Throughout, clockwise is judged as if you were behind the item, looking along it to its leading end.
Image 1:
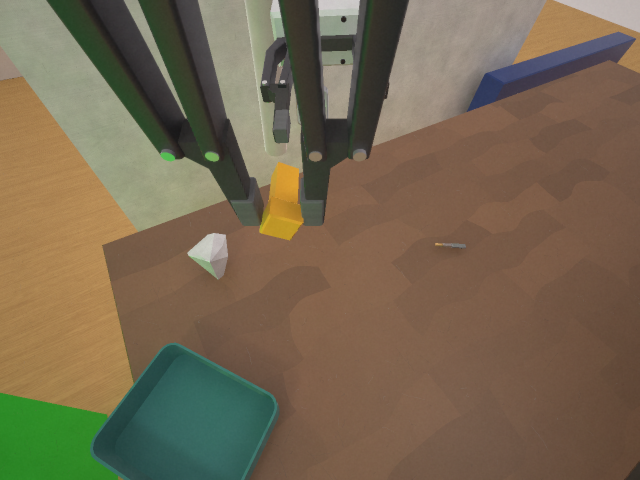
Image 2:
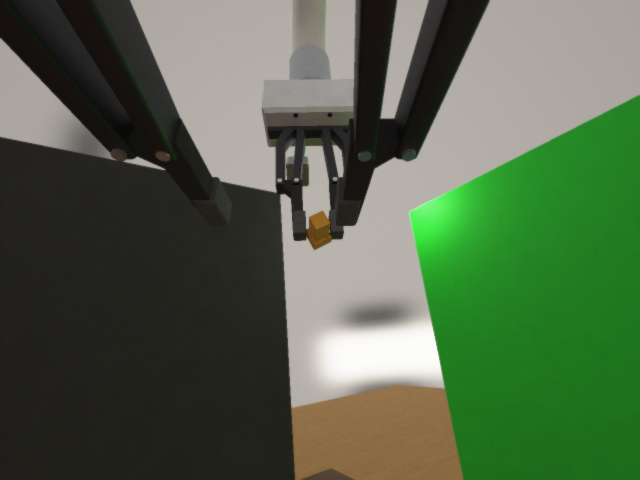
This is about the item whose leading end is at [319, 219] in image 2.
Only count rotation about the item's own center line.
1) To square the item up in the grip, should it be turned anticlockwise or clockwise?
anticlockwise
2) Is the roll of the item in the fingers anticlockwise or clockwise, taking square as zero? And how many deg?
clockwise, 25.5°
